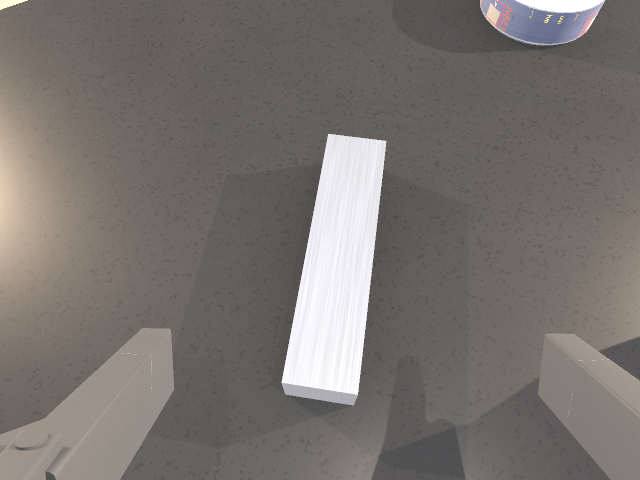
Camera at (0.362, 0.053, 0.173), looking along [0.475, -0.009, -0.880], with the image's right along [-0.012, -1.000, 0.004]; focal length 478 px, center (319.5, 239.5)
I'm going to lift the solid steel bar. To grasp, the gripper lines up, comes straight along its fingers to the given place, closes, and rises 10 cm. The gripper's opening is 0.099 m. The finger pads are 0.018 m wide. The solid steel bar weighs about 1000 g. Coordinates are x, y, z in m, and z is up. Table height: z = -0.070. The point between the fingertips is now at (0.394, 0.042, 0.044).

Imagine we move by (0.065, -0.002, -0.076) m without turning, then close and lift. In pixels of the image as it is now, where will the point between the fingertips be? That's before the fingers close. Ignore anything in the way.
(343, 264)

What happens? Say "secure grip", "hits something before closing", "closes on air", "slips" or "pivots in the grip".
closes on air
